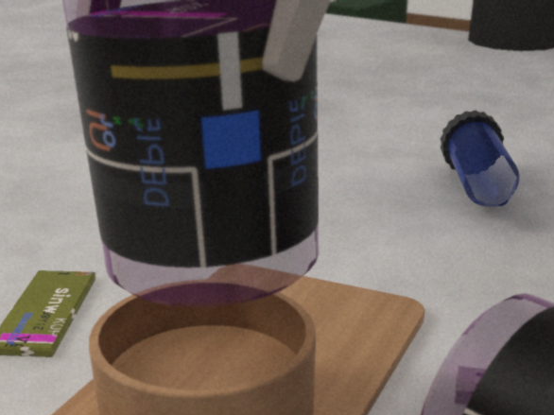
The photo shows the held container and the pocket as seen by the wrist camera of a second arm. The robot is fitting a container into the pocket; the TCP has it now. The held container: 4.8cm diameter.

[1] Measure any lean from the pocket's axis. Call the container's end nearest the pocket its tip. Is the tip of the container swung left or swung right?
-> It's swung right.

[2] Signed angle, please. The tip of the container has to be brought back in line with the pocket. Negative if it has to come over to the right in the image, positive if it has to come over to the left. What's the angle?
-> 2.0°

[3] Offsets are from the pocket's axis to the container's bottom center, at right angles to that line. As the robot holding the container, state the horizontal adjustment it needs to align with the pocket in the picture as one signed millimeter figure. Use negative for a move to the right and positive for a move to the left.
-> +3.2 mm

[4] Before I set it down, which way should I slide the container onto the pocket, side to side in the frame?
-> Left

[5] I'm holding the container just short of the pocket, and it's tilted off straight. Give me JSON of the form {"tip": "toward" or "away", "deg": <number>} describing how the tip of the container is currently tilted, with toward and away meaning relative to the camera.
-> {"tip": "toward", "deg": 1.9}

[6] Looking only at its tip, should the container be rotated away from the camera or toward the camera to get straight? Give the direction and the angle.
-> Away from the camera, 1.9°
